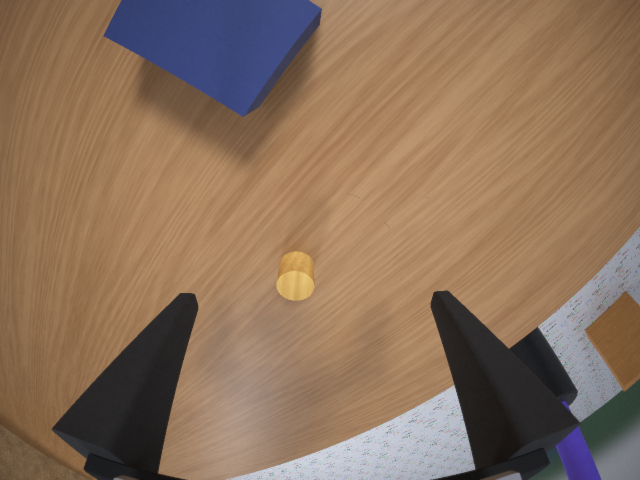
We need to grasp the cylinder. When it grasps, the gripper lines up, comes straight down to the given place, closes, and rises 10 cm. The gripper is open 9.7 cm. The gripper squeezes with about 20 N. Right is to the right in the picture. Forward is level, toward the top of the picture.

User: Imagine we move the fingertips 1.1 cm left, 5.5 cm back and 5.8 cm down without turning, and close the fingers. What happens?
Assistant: The fingers miss it, and close on air.

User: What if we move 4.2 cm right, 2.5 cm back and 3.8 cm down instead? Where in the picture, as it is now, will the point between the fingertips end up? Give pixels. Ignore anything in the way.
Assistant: [390, 287]

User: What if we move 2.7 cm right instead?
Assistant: [383, 300]

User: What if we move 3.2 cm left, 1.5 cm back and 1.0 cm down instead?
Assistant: [243, 312]

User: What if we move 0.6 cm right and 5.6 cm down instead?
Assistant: [325, 232]

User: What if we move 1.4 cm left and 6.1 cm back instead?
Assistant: [289, 386]

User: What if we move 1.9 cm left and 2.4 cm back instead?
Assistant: [273, 342]

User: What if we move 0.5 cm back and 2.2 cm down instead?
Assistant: [314, 278]

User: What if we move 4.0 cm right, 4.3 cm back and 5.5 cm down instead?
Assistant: [378, 292]
